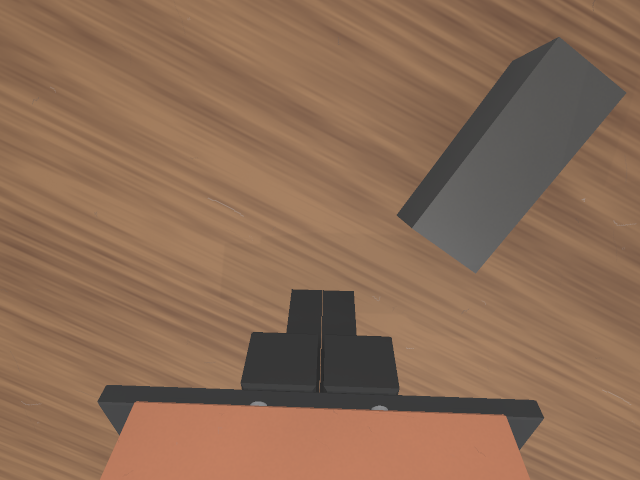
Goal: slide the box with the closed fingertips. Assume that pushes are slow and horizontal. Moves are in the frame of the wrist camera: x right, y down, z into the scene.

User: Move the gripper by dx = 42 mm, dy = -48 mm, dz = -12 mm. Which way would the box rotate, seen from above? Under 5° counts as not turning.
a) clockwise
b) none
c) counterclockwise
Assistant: a
